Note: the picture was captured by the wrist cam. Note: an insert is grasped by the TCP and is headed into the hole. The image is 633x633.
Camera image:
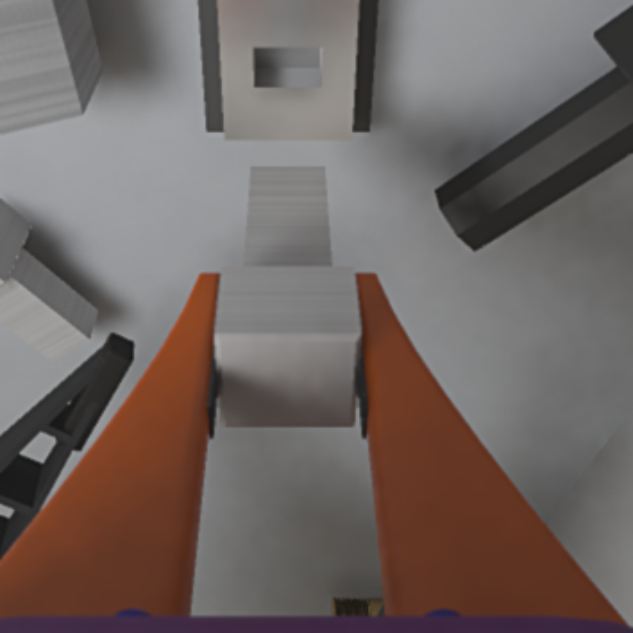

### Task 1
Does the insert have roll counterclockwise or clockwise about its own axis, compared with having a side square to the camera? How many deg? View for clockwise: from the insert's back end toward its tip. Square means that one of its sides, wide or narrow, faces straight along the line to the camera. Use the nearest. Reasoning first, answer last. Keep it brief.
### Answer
Across its tip, its midline runs from [251, 186] to [324, 186]
Square to the camera, that would run from [251, 186] to [324, 186]
So it's rolled about 0°
=> 0°

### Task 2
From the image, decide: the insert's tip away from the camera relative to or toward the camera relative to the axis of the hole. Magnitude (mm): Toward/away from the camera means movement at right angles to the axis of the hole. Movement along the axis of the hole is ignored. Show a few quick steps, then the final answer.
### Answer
Tip at [287, 186], hole at [287, 67]
Gap along the axis ≈ 26.6 mm
Pushed straight in, it lands at [287, 125]
Its miss has a component of 57.3 px away from the camera
Scale that way ≈ 3.04 px/mm
Offset = 57.3 / 3.04 = 18.8 mm
=> Away, 18.8 mm

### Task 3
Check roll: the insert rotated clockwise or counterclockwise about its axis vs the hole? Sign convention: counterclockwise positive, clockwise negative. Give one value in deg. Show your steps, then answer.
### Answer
Across its tip, its midline runs from [251, 186] to [324, 186]
Matched to the hole, that would run from [251, 186] to [324, 186]
So it's rolled about 0°
=> 0

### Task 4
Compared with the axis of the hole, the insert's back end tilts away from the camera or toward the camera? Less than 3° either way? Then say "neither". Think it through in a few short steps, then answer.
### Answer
Tip at [287, 186]
50 mm back along its center line: [287, 358]
If it were straight, that would be at [287, 358]
The difference has a component of 0.0 px away from the camera
At about 3.56 px/mm, that's 0.0 / 3.56 = 0.0 mm
Its back end leans asin(0.0 / 50) = 0° that way
=> neither
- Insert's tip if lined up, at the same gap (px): [287, 124]
